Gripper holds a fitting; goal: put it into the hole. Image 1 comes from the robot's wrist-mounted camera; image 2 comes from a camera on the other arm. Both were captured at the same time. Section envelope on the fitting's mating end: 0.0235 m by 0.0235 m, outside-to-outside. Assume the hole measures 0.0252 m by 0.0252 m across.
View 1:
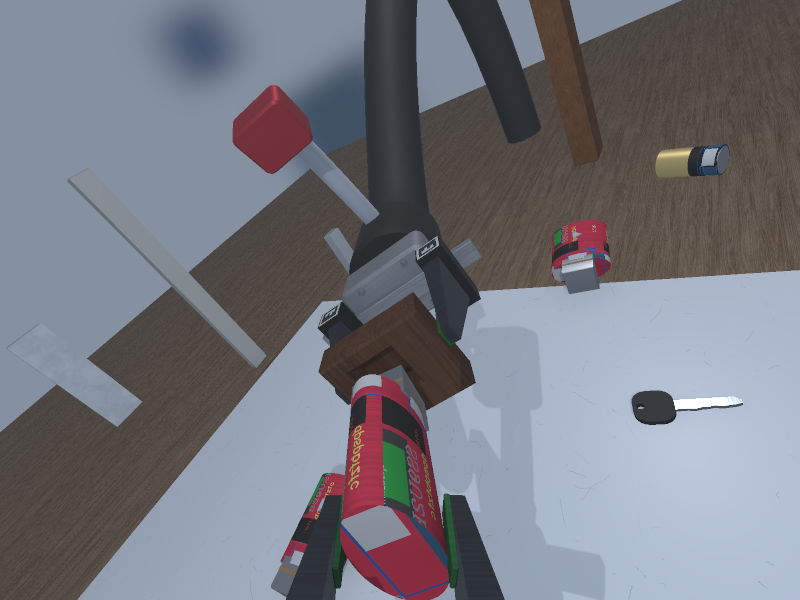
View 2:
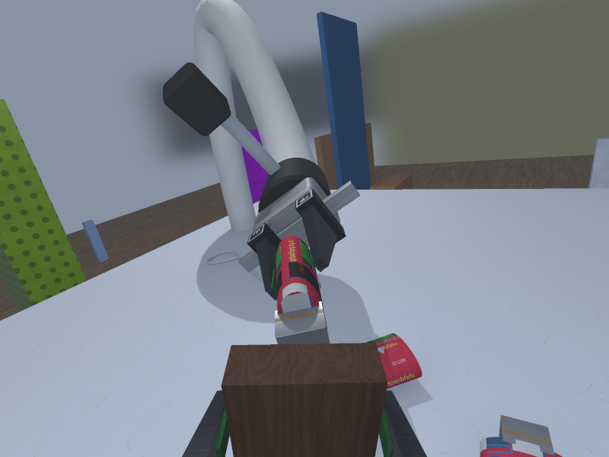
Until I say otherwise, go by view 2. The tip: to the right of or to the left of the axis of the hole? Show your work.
Tip at (305, 350), hole at (313, 378)
Gap along the axis ≈ 14.0 mm
Pushed straight in, it lands at (306, 376)
Its miss has a component of 7.2 px left
Scale that way ≈ 2.37 px/mm
Offset = 7.2 / 2.37 = 3.0 mm
Final answer: left

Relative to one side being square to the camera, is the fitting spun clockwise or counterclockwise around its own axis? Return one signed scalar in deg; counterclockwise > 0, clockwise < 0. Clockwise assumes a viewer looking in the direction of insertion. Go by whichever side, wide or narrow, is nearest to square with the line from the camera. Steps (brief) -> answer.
Across its tip, its midline runs from (281, 355) to (329, 345)
Square to the camera, that would run from (281, 353) to (329, 347)
So it's rolled about 6° clockwise
Final answer: -6

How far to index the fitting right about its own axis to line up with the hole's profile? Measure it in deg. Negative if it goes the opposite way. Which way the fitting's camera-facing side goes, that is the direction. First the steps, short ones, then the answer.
Across its tip, its midline runs from (281, 355) to (329, 345)
Matched to the hole, that would run from (281, 352) to (329, 348)
So it's rolled about 11° left
Final answer: 11

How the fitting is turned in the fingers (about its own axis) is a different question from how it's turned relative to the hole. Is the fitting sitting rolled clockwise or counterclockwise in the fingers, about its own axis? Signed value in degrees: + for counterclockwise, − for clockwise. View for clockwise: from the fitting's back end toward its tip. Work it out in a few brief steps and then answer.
Across its tip, its midline runs from (281, 355) to (329, 345)
Square in the fingers, that would run from (286, 362) to (325, 338)
So it's rolled about 27° counterclockwise
Final answer: 27

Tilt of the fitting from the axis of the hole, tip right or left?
right
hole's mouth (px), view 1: (385, 378)
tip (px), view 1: (389, 393)
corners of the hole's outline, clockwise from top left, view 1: (348, 374), (390, 347), (423, 382), (381, 407)
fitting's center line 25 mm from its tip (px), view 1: (391, 435)
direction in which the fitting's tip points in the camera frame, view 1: [-0.06, -0.43, 0.90]
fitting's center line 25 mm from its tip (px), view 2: (301, 313)
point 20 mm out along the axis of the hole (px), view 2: (311, 342)
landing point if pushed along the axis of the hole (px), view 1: (389, 373)

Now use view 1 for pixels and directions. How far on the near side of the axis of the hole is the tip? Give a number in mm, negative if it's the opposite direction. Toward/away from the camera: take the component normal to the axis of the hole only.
2.9

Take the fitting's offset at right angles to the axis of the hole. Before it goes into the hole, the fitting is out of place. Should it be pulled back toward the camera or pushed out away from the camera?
Pushed out

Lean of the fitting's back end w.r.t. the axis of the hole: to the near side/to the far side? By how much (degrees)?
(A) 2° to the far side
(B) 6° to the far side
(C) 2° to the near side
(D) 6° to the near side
C

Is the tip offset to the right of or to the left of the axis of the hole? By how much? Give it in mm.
right, 1.7 mm

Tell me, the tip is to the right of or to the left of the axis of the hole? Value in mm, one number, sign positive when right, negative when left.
1.7
